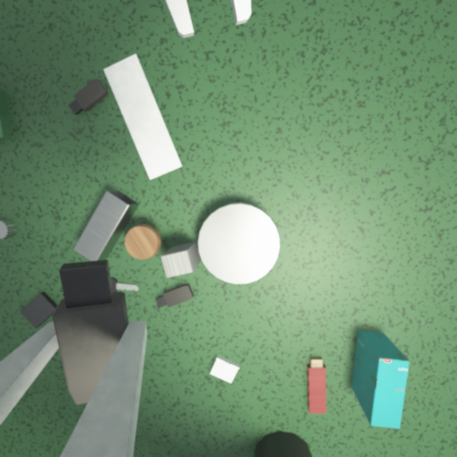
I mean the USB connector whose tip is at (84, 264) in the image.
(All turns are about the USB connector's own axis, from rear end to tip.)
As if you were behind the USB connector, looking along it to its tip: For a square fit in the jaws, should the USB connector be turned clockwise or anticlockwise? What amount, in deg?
13° anticlockwise

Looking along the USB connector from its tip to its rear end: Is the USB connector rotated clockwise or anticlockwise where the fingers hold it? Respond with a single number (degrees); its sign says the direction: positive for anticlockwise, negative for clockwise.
13
